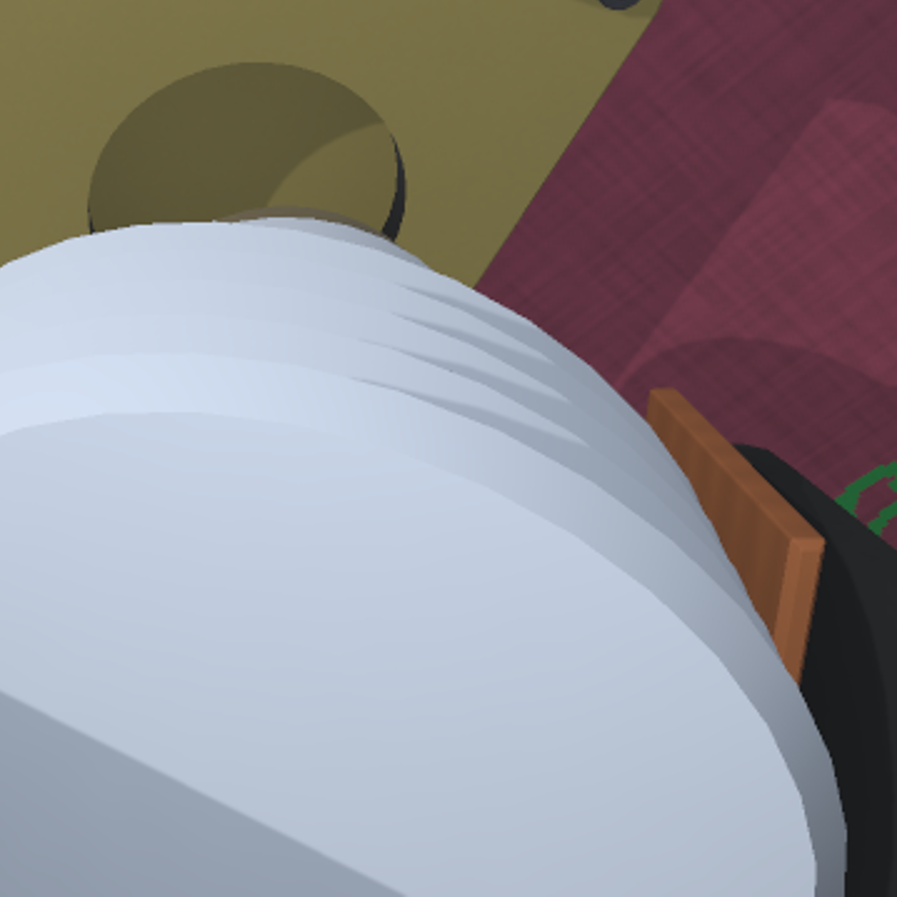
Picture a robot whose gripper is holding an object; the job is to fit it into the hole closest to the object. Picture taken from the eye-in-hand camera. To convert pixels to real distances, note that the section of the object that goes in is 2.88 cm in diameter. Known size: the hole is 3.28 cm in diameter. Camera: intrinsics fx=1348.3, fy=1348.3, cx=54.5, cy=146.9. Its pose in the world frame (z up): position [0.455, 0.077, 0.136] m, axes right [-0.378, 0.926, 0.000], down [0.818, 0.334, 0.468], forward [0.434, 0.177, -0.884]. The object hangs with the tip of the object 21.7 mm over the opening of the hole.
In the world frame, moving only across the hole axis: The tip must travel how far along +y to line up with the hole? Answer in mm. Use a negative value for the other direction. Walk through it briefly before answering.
Move right ≈ -0.5 mm, along [-0.62, 0.79, 0.00]
Move farther from the camera ≈ -2.6 mm, along [0.79, 0.62, 0.00]
y: -0.5 × 0.79 + -2.6 × 0.62 = -2.0 mm
Answer: -2.0
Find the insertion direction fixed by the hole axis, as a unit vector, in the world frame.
[0.00, 0.00, -1.00]
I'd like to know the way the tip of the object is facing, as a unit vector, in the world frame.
[0.11, 0.23, -0.97]
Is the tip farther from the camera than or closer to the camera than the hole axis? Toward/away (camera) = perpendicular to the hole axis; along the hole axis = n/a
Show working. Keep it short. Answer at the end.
Tip at (288, 352), hole at (246, 207)
Gap along the axis ≈ 21.7 mm
Pushed straight in, it lands at (256, 226)
Its miss has a component of 21.3 px farther from the camera
Scale that way ≈ 8.23 px/mm
Offset = 21.3 / 8.23 = 2.6 mm
Answer: farther
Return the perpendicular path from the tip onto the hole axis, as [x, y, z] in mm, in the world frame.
[-1.7, -2.0, 0.0]
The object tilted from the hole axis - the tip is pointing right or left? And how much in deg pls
6° right
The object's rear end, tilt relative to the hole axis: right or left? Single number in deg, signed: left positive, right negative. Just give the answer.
6
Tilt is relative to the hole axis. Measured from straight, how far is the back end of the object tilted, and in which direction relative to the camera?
13°, toward the camera
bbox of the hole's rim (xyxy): [87, 62, 404, 336]
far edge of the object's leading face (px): (317, 485)
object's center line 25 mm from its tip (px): (286, 500)
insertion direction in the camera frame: [0.00, -0.47, 0.88]
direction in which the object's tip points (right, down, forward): [0.17, -0.29, 0.94]
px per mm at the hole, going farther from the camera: 8.3
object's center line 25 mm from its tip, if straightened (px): (340, 557)
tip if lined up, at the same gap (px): (276, 330)
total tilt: 15°
